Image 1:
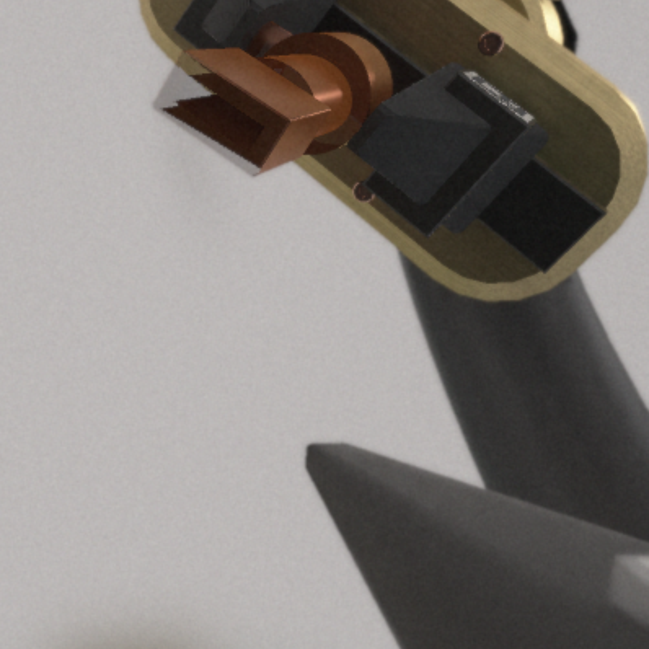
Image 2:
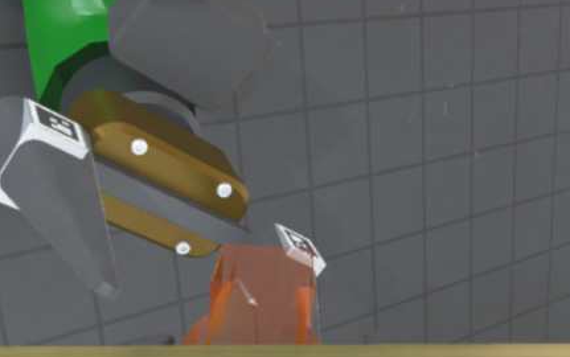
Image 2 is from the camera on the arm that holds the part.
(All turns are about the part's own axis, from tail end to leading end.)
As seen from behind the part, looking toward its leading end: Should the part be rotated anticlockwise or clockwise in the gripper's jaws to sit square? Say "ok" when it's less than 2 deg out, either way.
Anticlockwise
